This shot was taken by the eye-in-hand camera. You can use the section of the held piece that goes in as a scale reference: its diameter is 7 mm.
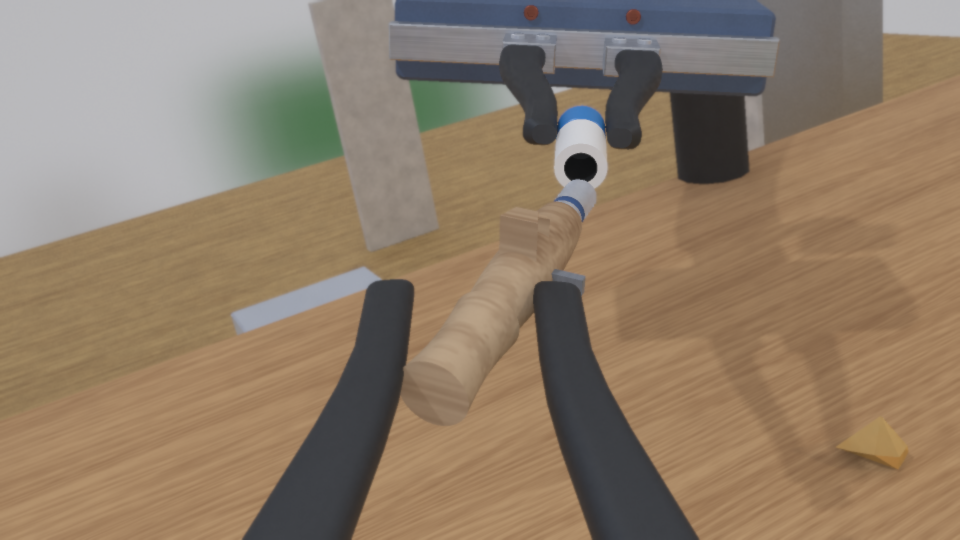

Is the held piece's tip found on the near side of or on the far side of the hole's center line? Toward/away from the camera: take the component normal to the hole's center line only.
Near side
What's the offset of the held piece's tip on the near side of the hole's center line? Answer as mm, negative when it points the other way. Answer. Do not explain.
+1.6
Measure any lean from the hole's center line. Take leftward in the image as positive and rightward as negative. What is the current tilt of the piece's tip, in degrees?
-18°
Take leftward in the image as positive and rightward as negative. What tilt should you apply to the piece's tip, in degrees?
18°
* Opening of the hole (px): (580,168)
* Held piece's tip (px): (581,193)
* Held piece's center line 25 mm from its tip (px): (538,251)
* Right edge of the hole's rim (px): (597,168)
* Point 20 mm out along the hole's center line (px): (580,209)
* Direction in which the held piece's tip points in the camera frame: [0.40, -0.49, 0.78]
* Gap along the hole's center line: 16.1 mm
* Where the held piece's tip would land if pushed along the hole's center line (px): (581,161)
